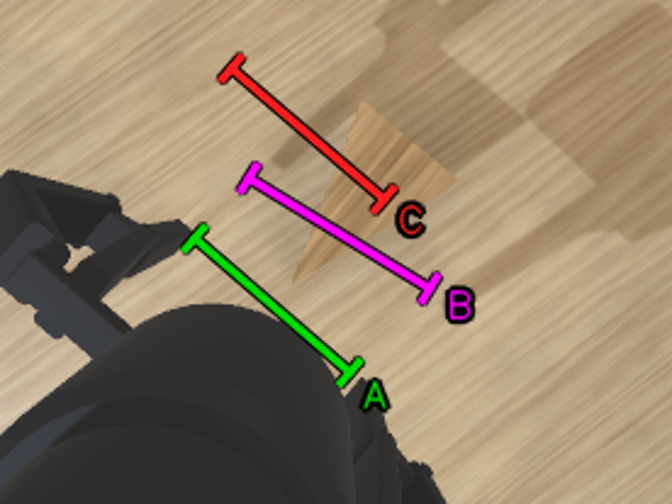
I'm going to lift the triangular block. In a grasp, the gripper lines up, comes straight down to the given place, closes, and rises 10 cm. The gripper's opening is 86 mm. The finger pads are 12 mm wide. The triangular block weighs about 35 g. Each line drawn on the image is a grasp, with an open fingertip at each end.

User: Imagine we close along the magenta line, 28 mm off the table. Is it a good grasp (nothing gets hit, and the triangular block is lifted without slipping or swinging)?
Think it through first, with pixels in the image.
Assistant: Open fingertips: (248, 178) and (429, 288)
Way in: clear.
The fingers overlap it by 3 mm from their tips.
Width at the pads: 22 mm
Once gripped, the pads press on it about 20° from head-on.
Weight: about 35 g
Center of mass: (368, 187), 22 mm horizontally from the middle of where it's gripped
The pads can hold that.
Answer: Yes.
